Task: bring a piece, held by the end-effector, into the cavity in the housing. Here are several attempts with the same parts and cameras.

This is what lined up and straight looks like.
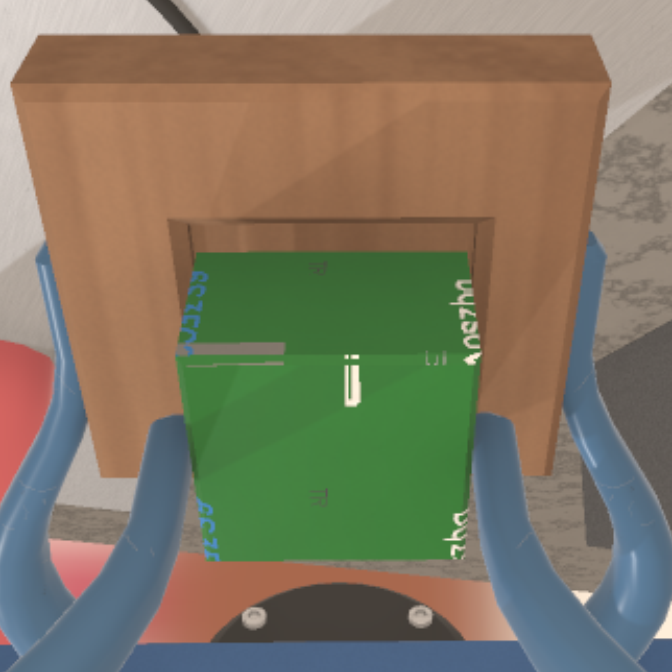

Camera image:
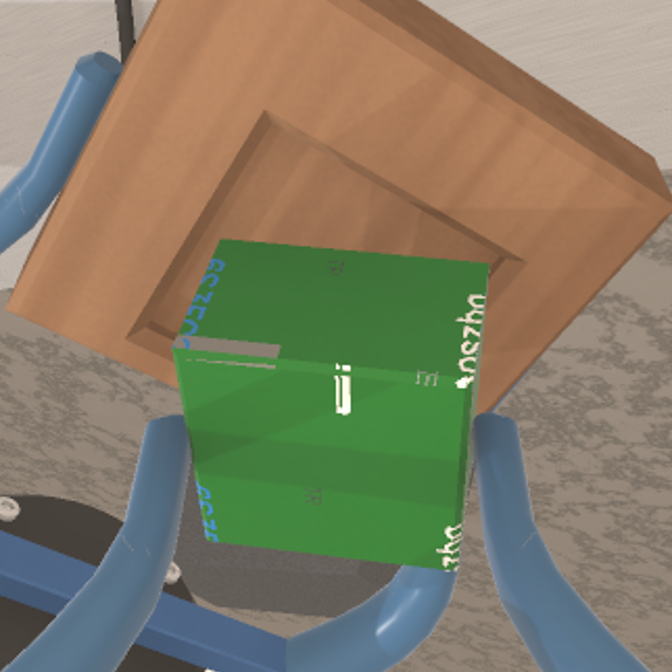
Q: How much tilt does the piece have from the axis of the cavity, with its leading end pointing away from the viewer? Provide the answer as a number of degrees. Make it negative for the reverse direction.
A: -5
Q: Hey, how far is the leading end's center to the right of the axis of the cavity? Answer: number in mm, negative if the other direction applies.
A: 4.8
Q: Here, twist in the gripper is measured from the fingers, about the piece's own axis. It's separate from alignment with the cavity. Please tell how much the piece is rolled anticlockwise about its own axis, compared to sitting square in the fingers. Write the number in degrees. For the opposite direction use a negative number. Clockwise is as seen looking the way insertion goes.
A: 0
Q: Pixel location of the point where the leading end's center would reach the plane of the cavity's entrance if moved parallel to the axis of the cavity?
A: [356, 316]
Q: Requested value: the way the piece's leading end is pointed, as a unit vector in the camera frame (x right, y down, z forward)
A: [0.15, -0.70, 0.70]

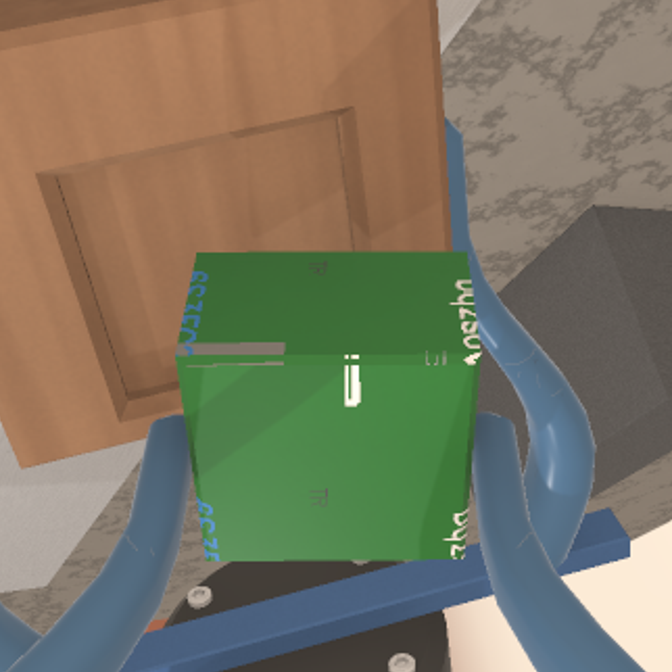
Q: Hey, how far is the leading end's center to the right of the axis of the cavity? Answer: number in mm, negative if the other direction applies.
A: 10.0
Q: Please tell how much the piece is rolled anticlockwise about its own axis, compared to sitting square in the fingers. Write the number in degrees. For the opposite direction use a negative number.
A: 0
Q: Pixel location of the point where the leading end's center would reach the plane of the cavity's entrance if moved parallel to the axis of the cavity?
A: [315, 306]
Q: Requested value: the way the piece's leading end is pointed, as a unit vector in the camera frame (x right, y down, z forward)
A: [-0.01, -0.66, 0.75]

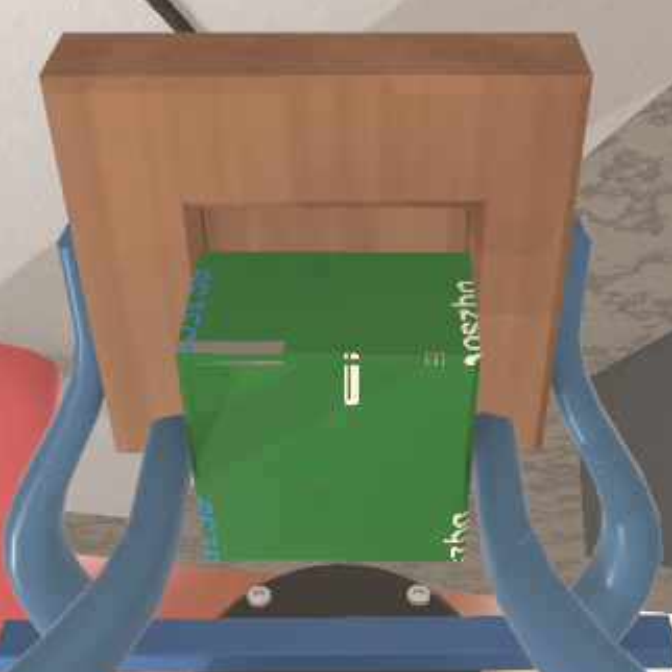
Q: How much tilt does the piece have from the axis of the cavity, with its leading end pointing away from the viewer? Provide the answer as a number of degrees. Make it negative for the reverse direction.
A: -1
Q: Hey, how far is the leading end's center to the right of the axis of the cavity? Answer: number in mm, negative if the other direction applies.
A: 0.1
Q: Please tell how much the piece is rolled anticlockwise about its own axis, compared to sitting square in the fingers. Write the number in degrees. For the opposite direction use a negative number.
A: 0
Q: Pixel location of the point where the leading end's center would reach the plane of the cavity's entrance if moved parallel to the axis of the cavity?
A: [339, 307]
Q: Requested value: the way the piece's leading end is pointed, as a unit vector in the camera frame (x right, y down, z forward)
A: [0.01, -0.66, 0.75]

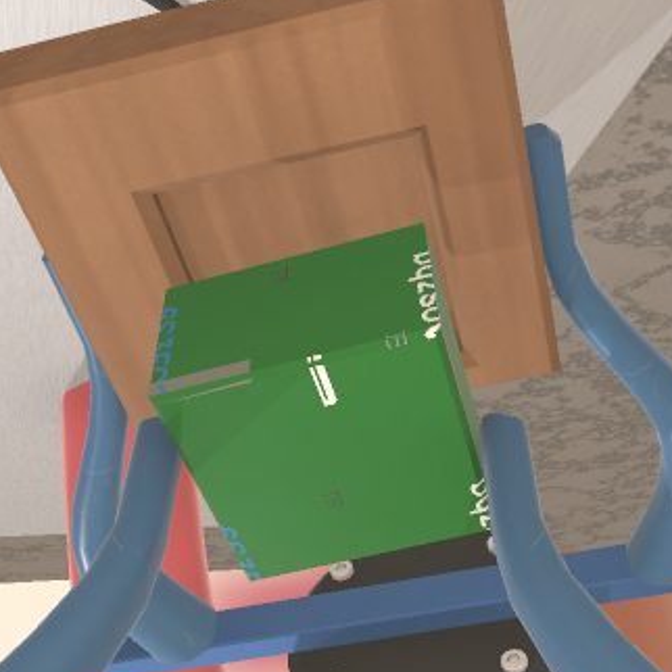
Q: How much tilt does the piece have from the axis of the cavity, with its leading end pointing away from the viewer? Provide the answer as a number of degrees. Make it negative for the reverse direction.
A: -1
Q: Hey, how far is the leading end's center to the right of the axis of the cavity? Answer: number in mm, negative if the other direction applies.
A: 2.5
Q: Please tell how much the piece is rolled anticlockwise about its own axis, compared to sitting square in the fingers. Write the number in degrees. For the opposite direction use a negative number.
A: 15
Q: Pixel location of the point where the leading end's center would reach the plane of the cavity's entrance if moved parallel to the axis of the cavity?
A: [333, 294]
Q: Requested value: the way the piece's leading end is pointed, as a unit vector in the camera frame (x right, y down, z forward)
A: [-0.05, -0.67, 0.74]

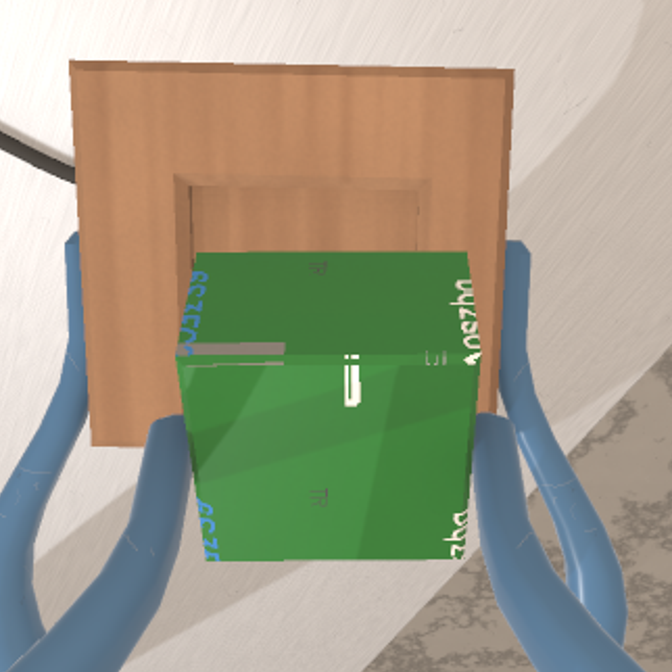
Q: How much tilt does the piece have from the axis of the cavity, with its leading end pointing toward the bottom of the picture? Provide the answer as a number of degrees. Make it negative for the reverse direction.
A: -25
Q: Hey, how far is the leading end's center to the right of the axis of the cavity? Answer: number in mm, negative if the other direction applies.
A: 7.1
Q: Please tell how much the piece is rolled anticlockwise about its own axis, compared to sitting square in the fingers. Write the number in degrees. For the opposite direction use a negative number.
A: 0
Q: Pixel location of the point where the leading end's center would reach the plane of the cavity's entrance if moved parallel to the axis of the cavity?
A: [346, 314]
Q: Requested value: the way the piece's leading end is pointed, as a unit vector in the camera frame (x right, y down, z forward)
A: [-0.01, -0.66, 0.75]

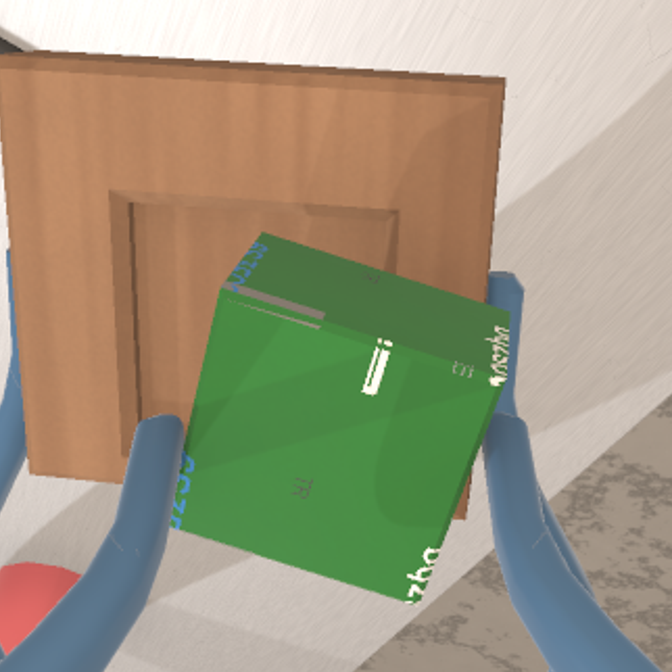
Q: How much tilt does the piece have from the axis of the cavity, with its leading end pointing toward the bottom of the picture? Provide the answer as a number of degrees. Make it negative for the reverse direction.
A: -5
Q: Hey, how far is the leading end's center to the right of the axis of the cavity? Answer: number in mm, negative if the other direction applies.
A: 15.6
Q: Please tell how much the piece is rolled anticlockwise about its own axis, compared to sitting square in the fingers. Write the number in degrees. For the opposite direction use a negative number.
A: -16
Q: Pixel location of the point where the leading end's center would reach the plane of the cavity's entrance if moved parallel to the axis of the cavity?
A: [360, 366]
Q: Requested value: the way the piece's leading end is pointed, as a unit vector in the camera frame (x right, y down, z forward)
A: [0.13, -0.46, 0.88]

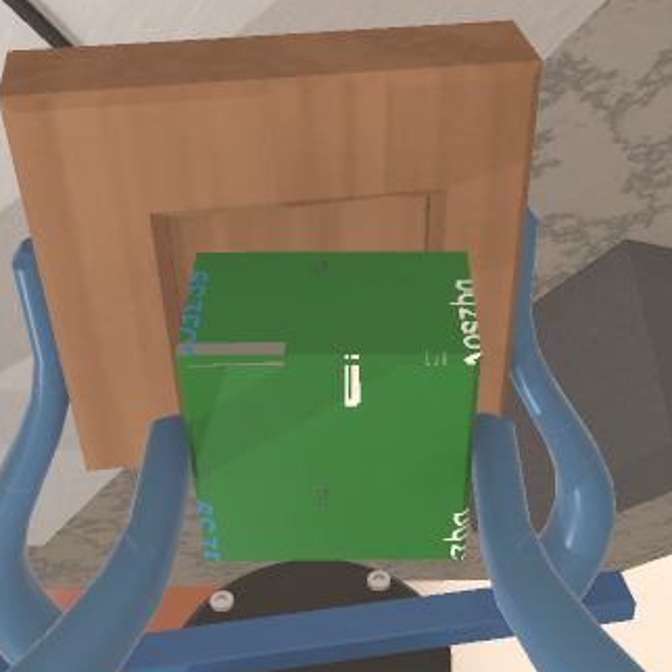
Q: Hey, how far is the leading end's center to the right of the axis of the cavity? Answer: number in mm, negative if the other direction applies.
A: 2.9
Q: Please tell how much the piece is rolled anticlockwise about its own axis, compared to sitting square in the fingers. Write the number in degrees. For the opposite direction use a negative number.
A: 0
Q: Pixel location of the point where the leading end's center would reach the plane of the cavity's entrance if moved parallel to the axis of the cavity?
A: [321, 296]
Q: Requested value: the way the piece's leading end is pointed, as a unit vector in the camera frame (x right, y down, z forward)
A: [-0.01, -0.66, 0.75]
